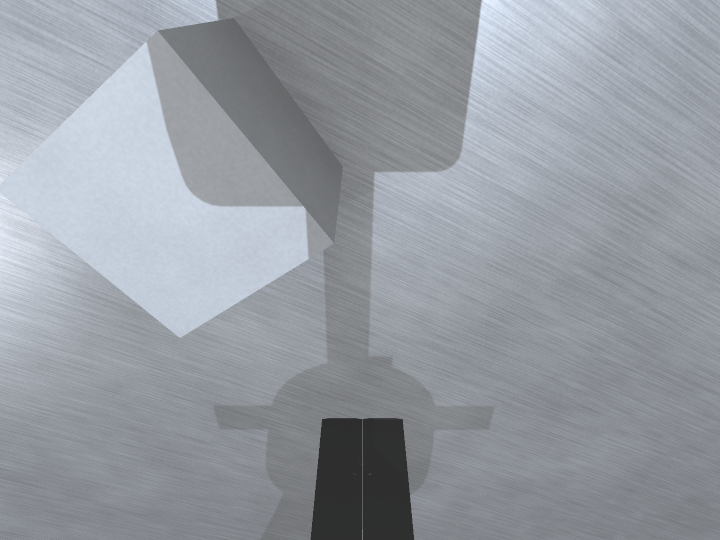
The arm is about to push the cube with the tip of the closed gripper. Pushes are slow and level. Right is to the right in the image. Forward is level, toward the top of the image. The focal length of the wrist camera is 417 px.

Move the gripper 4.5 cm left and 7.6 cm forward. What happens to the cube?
It slides, and turns clockwise by about 40° (seen from above).

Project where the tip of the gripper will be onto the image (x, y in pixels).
(151, 203)

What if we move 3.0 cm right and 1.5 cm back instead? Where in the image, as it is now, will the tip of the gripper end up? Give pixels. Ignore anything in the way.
(453, 457)

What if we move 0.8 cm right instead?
(389, 428)

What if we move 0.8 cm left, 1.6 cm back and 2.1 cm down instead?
(340, 406)

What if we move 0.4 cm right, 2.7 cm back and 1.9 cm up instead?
(373, 535)

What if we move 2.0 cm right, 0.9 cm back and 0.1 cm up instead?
(424, 448)

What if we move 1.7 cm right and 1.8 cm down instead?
(412, 383)
